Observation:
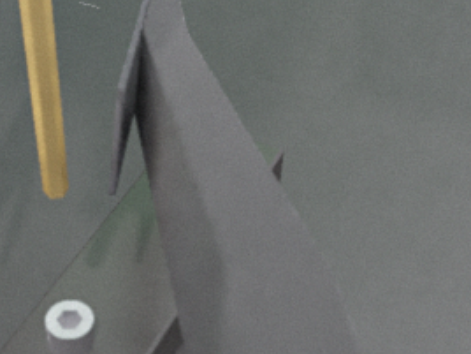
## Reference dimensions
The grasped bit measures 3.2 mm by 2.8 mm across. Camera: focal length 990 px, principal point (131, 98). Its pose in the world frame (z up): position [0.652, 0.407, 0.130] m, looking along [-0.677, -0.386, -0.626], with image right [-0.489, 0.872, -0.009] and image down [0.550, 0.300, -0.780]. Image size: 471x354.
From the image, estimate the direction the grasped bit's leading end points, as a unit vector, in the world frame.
[-0.13, -0.07, -0.99]
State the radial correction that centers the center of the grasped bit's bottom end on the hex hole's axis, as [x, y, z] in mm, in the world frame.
[-0.4, 0.3, 0.0]
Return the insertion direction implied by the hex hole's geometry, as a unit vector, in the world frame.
[0.00, 0.00, -1.00]
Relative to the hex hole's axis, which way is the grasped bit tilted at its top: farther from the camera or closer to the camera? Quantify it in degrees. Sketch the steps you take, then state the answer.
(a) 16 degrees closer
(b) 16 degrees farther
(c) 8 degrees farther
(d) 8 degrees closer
If it were straight, the grasped bit would be seen about 46° from end-on
It's seen about 38° from end-on
Its top leans 46 - 38 = 8° closer to the camera, so its leading end points farther from the camera
Final answer: d
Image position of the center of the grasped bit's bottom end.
(56, 190)
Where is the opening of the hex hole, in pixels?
(69, 319)
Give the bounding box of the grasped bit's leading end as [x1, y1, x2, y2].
[44, 181, 68, 199]
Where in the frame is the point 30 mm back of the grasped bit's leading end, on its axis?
(37, 17)
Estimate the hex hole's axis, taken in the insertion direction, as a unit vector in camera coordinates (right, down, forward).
[0.01, 0.78, 0.63]
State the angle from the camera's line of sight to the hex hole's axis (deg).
39 degrees
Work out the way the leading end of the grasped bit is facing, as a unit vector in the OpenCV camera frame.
[0.01, 0.68, 0.73]
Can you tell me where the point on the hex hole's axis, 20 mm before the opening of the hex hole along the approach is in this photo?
(62, 222)
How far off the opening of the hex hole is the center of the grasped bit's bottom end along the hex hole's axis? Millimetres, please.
26.0 mm
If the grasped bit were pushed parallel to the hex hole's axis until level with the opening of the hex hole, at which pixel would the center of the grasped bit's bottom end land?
(66, 320)
